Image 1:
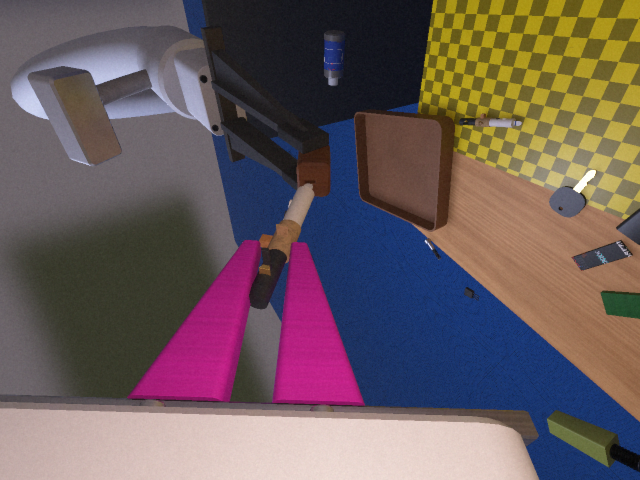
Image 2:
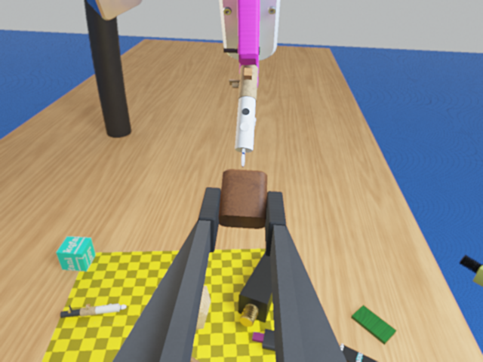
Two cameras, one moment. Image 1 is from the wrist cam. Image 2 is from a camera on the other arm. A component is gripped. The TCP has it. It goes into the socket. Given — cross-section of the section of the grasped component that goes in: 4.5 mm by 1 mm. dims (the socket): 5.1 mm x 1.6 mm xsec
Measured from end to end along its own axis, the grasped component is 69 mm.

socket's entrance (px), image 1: [310, 182]
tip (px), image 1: [309, 184]
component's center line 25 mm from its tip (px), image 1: [294, 217]
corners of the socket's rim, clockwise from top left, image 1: [304, 180], [315, 181], [315, 183], [305, 183]
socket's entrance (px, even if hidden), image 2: [246, 175]
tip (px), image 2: [242, 166]
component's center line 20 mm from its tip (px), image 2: [245, 124]
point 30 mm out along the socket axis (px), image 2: [249, 118]
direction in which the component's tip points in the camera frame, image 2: [-0.06, 0.97, -0.22]
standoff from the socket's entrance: 4.1 mm
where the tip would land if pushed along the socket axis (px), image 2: [242, 174]
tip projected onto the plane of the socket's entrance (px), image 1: [309, 179]
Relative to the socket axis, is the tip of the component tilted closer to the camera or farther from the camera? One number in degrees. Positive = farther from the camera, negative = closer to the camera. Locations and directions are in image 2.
12
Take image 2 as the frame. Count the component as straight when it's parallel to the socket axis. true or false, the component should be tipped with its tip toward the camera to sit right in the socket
true
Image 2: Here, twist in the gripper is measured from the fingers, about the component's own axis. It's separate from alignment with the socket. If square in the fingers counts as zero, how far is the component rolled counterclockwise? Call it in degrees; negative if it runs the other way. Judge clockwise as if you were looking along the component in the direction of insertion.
1
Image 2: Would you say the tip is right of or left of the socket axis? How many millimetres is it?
1.7 mm left
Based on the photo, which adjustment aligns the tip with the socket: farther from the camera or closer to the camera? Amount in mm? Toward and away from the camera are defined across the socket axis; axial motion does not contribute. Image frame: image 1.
1.7 mm farther
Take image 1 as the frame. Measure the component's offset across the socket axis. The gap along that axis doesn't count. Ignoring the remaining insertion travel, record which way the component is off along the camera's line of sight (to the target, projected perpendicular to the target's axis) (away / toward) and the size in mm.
Toward, 1.7 mm
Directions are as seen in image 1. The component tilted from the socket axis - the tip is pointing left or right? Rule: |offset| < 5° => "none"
right
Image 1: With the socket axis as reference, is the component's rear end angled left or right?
left
